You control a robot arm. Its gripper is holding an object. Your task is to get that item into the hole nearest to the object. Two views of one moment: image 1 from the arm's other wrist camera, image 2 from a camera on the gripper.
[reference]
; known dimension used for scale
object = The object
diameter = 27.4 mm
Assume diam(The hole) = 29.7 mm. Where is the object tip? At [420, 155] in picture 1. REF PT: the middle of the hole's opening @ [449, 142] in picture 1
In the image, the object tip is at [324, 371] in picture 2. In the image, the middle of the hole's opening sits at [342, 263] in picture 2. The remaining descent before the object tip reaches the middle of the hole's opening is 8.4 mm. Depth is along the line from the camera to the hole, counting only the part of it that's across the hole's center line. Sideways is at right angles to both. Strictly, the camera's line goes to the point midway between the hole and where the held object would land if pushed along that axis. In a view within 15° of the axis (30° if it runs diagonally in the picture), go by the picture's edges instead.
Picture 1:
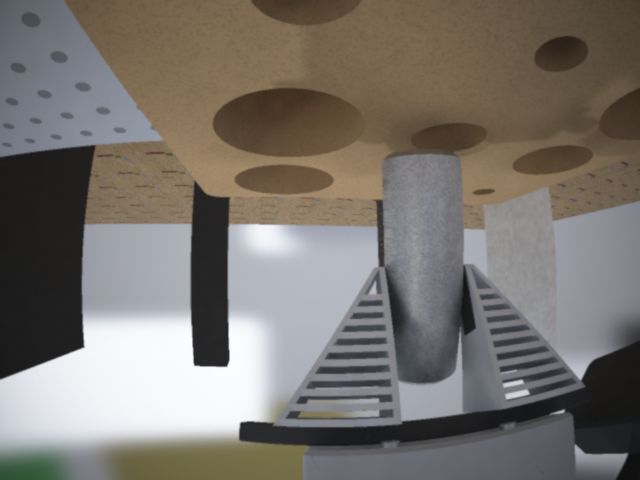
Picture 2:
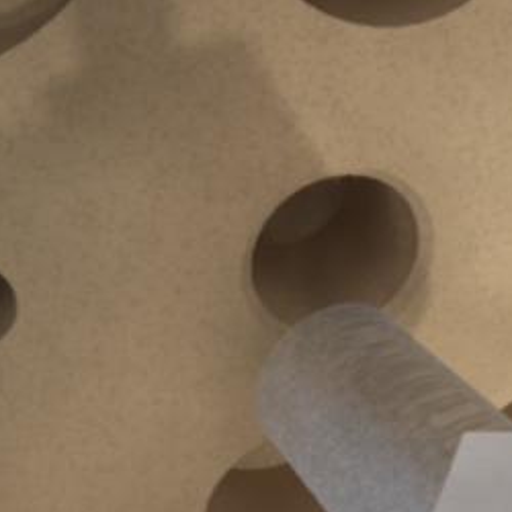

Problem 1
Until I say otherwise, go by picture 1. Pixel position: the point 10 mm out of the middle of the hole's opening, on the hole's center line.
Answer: [453, 167]
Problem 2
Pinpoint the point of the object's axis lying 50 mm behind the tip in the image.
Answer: [423, 301]
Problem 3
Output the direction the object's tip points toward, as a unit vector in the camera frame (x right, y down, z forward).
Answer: [-0.04, -1.00, -0.08]
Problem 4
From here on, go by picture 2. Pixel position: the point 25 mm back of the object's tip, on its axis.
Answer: [413, 463]
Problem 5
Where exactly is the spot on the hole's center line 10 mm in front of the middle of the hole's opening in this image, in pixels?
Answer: [363, 294]
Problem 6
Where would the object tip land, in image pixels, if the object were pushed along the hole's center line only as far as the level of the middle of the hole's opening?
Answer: [309, 342]
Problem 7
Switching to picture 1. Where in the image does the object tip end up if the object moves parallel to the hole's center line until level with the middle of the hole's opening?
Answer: [418, 133]
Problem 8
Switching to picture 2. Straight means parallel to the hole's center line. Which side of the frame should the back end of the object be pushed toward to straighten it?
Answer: Left
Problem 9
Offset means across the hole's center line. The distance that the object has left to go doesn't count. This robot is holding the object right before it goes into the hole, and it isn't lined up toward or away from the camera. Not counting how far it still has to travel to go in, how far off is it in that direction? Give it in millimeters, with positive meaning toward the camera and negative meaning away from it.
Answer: -10.9 mm
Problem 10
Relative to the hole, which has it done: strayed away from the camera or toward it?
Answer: away
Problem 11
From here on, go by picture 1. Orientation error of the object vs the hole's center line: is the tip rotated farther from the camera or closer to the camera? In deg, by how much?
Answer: Closer, 11°
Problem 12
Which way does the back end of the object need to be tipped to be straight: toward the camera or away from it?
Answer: The back end needs to be tipped toward the camera.
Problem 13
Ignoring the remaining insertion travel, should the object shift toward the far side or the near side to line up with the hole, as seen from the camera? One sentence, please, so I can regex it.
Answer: It should shift toward the far side.
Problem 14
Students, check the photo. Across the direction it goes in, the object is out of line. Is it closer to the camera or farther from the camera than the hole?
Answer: Closer
